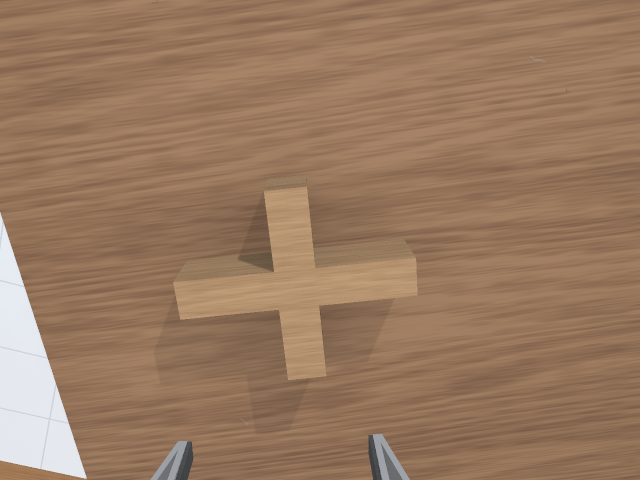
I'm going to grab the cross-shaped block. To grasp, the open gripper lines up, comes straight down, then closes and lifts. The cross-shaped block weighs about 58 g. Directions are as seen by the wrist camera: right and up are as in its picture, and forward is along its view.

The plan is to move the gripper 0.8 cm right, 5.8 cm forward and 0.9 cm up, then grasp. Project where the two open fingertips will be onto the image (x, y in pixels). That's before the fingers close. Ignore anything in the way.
[241, 378] and [373, 374]

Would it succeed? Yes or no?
No
